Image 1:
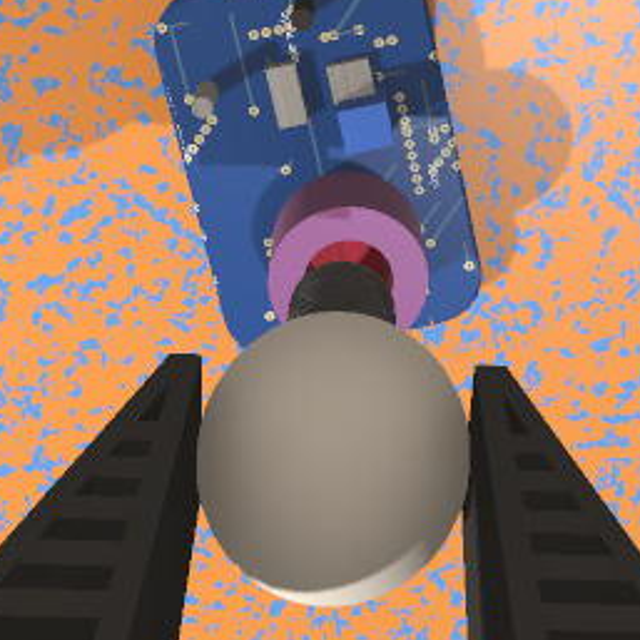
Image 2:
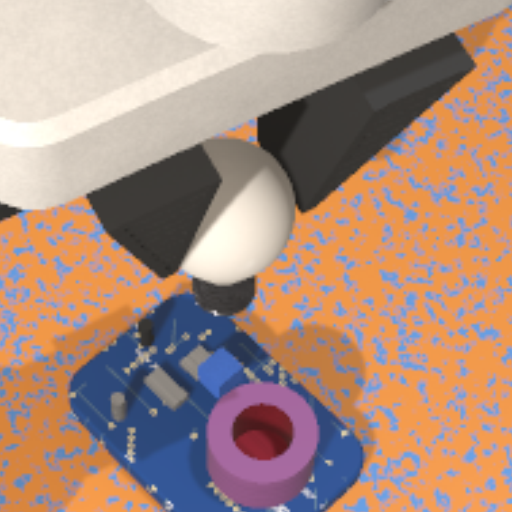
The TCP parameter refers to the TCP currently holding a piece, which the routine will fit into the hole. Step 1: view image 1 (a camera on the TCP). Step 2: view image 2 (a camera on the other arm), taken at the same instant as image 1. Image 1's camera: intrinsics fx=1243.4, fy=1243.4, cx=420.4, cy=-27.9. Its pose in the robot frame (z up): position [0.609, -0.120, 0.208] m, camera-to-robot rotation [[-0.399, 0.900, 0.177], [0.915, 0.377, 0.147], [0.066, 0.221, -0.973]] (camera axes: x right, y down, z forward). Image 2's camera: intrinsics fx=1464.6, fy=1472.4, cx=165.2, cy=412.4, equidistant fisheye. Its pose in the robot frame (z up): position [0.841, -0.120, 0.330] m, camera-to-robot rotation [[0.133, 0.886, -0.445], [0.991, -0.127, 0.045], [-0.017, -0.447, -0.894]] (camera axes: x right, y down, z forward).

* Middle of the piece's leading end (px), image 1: (341, 308)
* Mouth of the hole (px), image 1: (348, 281)
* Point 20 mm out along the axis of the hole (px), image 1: (349, 344)
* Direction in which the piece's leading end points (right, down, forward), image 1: [-0.04, -0.22, 0.97]
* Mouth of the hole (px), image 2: (262, 431)
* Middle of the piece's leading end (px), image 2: (224, 289)
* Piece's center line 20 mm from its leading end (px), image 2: (223, 239)
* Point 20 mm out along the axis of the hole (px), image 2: (266, 392)
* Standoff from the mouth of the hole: 40.8 mm
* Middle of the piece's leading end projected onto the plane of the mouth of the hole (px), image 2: (220, 379)
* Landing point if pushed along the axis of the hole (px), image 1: (340, 185)

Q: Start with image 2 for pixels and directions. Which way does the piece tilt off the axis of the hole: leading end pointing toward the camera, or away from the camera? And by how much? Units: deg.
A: 1° away

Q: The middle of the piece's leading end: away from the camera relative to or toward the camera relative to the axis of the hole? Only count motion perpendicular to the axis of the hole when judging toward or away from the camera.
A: Away
